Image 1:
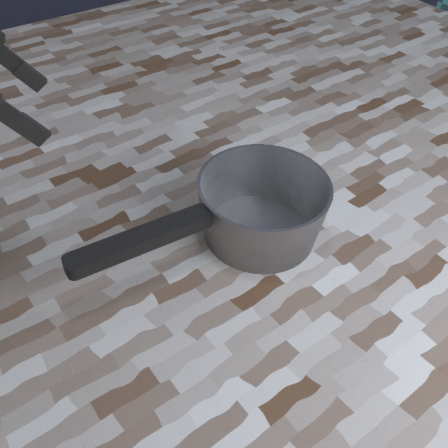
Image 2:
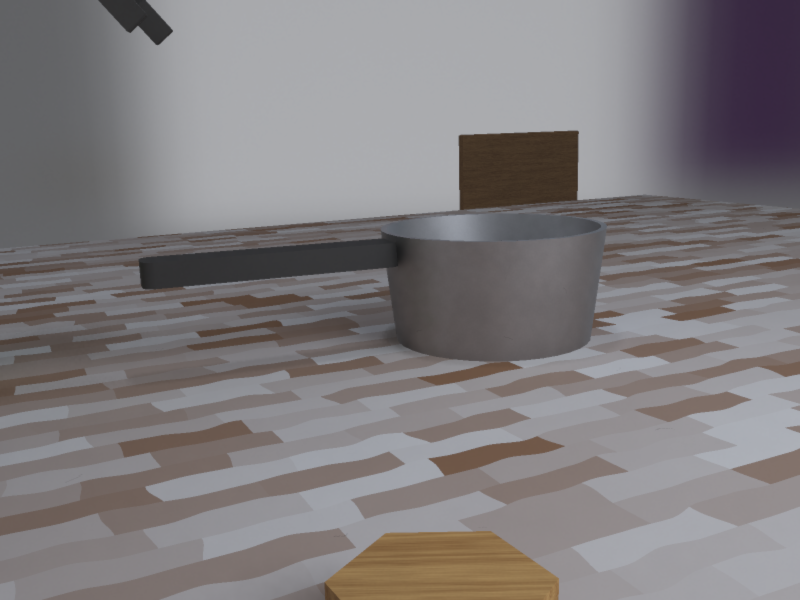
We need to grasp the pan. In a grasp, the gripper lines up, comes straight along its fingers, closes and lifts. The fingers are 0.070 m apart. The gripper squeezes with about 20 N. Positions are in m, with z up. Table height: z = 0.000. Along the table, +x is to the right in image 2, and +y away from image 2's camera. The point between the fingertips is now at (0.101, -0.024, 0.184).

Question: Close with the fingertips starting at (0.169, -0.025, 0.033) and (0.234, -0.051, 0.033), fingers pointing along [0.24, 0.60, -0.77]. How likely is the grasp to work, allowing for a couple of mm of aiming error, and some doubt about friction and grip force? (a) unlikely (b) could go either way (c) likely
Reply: a
